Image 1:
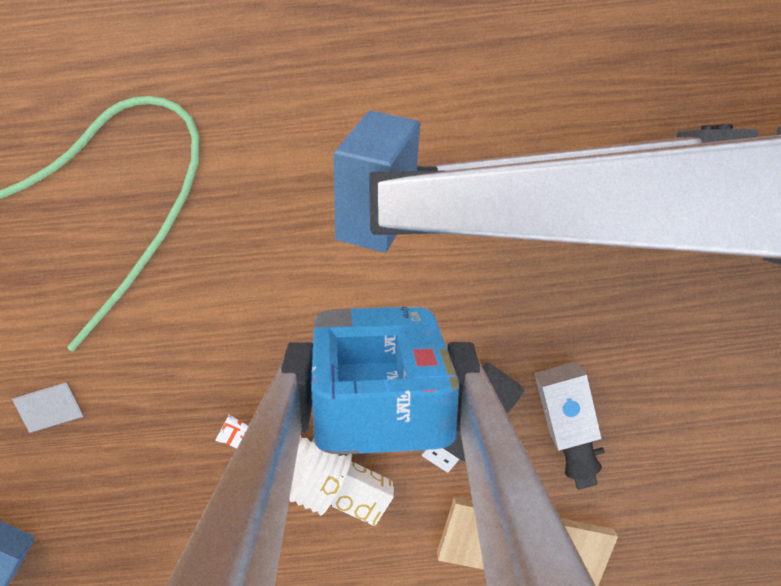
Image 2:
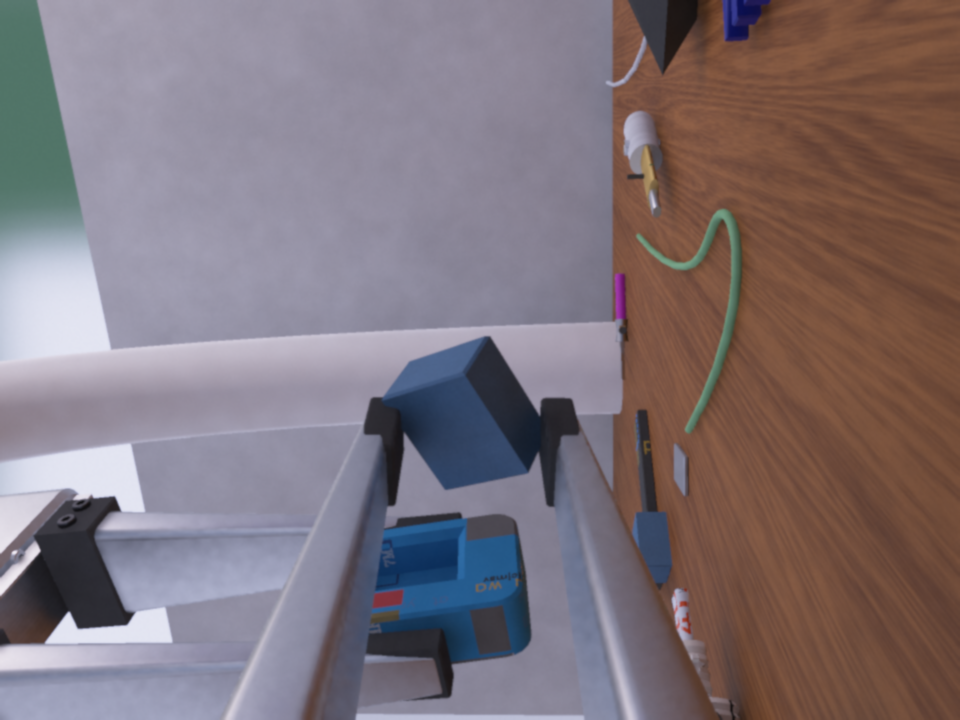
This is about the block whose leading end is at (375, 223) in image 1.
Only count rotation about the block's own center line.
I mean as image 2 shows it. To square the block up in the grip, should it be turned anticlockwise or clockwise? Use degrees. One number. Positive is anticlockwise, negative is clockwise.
25
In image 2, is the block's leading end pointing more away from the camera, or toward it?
away
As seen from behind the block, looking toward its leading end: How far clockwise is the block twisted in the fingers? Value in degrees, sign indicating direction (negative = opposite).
25
